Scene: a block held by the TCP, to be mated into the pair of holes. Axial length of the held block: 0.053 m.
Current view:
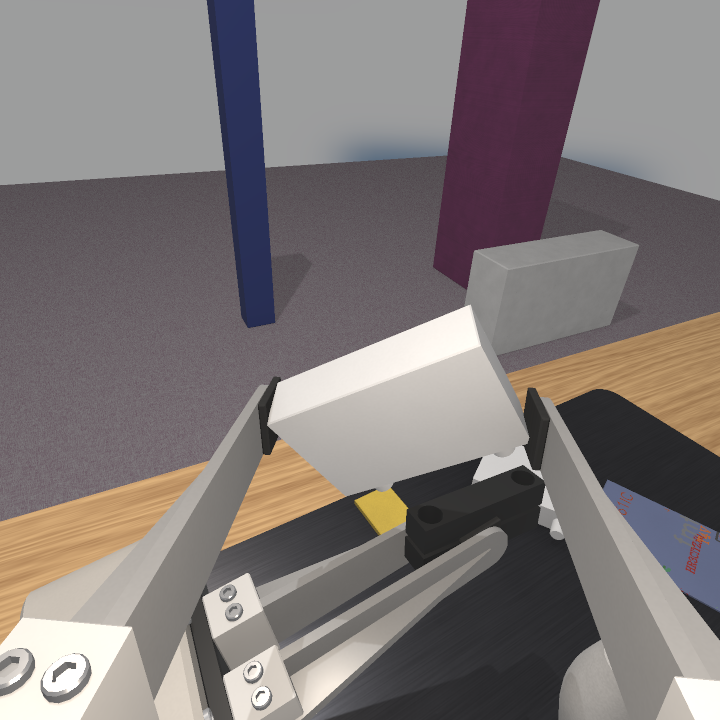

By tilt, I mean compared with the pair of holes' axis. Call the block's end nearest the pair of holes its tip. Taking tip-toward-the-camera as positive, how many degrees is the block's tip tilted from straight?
-26 degrees

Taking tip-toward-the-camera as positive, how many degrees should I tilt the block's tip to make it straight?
26 degrees

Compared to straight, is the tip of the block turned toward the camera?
No

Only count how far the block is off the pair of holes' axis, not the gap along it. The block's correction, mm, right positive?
13.5 mm

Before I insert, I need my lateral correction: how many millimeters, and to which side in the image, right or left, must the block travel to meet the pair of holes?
13.5 mm, right

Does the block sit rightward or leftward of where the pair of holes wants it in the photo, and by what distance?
Leftward, 13.5 mm

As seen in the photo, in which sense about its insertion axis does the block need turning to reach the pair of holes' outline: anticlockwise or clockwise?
anticlockwise

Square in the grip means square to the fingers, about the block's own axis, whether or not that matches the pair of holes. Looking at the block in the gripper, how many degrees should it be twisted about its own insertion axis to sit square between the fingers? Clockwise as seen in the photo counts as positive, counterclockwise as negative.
5°

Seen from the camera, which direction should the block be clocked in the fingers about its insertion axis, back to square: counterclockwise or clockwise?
clockwise

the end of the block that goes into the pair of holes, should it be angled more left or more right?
left

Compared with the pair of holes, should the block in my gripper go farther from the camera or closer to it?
It should go farther from the camera.

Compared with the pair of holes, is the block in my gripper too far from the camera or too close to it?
It's too close to the camera.

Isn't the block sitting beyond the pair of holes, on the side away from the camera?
No
